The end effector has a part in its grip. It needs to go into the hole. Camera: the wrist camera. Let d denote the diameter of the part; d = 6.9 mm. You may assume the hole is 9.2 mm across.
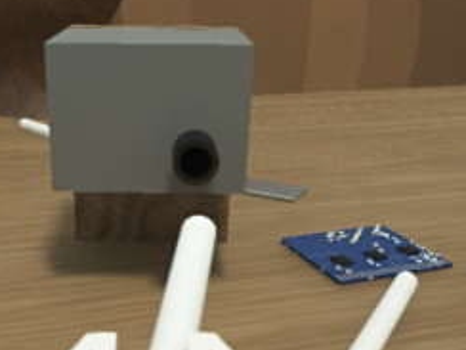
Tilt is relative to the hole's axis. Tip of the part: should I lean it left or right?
Left.
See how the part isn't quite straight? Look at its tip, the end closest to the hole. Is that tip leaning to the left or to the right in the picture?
Right
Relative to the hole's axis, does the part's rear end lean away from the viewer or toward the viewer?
away
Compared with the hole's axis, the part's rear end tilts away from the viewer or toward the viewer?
away
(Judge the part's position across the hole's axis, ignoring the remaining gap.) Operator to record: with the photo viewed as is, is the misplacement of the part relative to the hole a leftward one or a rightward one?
Leftward
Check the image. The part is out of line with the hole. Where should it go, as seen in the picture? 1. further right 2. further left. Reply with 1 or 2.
1
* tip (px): (198, 231)
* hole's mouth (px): (195, 163)
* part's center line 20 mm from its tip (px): (186, 288)
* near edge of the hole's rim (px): (193, 146)
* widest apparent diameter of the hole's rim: 34 px
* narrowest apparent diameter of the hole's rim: 32 px
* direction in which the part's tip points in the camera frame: [0.17, -0.54, 0.83]
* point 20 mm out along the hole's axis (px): (198, 185)
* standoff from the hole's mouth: 52.6 mm
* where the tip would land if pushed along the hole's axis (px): (190, 161)
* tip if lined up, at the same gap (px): (205, 233)
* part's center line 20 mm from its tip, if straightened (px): (203, 272)
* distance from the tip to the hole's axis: 1.5 mm
